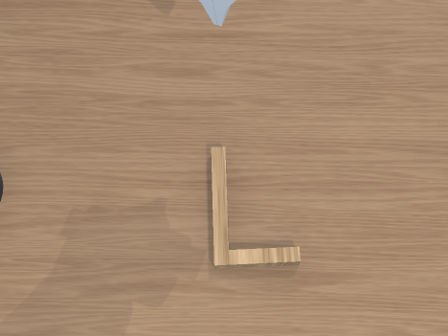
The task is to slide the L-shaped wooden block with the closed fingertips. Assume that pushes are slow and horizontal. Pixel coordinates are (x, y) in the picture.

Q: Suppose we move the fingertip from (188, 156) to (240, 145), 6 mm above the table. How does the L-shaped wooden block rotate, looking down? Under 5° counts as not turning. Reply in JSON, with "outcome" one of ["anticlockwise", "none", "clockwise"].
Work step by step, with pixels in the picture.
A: In the picture, it goes mostly right.
The center of mass is at (235, 224).
The push's line passes above the center of mass.
Pushing right, above the center of mass, turns it clockwise.
Answer: {"outcome": "clockwise"}
